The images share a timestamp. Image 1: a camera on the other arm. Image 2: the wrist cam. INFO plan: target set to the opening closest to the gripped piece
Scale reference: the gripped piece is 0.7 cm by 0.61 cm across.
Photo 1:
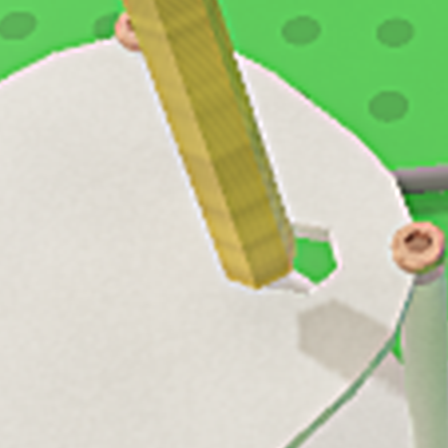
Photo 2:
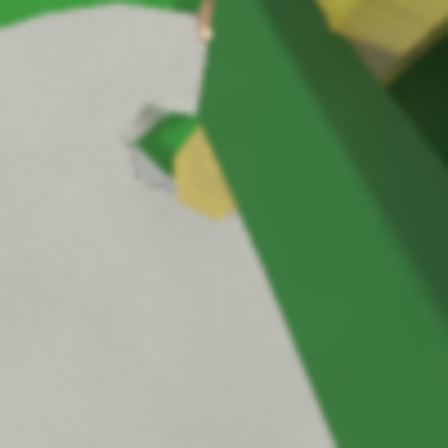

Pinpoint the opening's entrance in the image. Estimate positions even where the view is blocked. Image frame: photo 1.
(297, 257)
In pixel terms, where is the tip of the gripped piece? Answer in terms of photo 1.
(261, 260)
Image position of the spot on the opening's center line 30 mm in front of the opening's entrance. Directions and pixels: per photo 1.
(263, 54)
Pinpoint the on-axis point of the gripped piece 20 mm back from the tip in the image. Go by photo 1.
(208, 107)
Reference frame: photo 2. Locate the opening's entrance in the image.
(172, 144)
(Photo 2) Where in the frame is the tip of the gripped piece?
(214, 178)
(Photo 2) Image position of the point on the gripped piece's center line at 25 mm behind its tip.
(264, 126)
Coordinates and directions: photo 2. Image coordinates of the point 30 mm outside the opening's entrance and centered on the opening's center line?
(292, 52)
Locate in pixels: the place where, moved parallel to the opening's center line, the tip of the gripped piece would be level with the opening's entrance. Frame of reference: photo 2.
(196, 190)
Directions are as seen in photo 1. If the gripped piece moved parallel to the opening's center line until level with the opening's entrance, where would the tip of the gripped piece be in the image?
(267, 289)
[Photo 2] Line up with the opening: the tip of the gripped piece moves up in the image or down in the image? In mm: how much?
3.9 mm up
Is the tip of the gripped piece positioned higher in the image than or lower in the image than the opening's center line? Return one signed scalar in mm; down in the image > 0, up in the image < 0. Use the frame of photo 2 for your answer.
3.9
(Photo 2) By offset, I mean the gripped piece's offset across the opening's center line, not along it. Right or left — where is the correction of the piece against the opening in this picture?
Left
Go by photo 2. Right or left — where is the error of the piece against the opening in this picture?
Right
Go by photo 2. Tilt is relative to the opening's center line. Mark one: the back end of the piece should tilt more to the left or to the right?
right
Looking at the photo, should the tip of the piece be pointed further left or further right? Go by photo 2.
It should be pointed further left.
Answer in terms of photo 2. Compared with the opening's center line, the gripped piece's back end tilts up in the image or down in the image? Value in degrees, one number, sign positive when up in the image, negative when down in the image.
-3
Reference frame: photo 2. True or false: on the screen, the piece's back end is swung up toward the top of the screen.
False
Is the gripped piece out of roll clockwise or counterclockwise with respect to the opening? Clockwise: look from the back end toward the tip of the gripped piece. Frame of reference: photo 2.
Clockwise
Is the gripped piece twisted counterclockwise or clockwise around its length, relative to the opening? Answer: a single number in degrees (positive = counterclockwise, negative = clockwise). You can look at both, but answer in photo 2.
-17
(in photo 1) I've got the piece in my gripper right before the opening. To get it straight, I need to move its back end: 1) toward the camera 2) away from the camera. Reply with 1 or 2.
1
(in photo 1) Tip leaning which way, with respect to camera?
Toward the camera.
